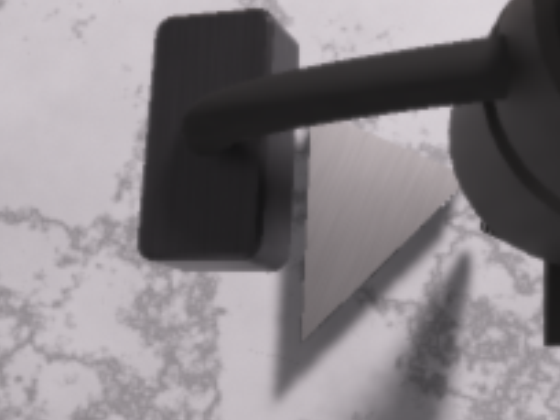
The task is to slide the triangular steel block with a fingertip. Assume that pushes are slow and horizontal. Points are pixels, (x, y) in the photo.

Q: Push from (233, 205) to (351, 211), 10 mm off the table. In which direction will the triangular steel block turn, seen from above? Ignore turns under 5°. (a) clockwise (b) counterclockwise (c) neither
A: c
